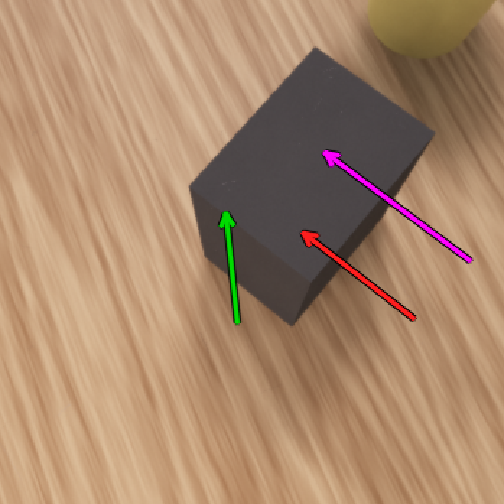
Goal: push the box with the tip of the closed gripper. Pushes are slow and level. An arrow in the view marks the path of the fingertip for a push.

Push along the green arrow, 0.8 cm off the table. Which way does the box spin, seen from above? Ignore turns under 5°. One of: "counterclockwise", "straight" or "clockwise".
clockwise
